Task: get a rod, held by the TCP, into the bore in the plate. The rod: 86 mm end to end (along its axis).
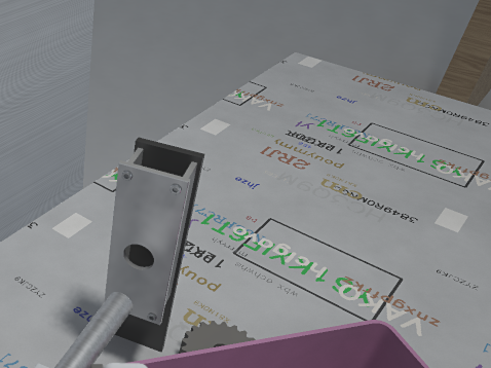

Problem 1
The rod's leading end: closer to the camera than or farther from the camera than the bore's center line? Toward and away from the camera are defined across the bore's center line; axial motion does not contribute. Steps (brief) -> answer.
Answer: Tip at (122, 300), bore at (138, 257)
Gap along the axis ≈ 20.5 mm
Pushed straight in, it lands at (135, 278)
Its miss has a component of 19.9 px farther from the camera
Scale that way ≈ 1.27 px/mm
Offset = 19.9 / 1.27 = 15.7 mm
So: Farther

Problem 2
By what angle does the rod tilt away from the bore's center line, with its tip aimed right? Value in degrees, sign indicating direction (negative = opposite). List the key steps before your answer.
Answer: Tip at (122, 300)
50 mm back along its center line: (75, 363)
If it were straight, that would be at (85, 364)
The difference has a component of 9.2 px left
At about 2.02 px/mm, that's 9.2 / 2.02 = 4.6 mm
Its back end leans asin(4.6 / 50) = 5° that way, so its tip points right
So: 5

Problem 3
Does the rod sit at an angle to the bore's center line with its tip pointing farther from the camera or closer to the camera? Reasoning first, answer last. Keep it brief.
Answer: If it were straight, the rod would be seen about 47° from end-on
It's seen about 53° from end-on
Its back end leans 53 - 47 = 6° farther from the camera, so its tip points closer to the camera
So: Closer
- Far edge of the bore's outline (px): (132, 267)
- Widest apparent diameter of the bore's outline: 32 px
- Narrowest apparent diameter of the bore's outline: 23 px
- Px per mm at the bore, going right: 1.8
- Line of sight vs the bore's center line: 43 deg
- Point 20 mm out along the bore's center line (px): (125, 279)
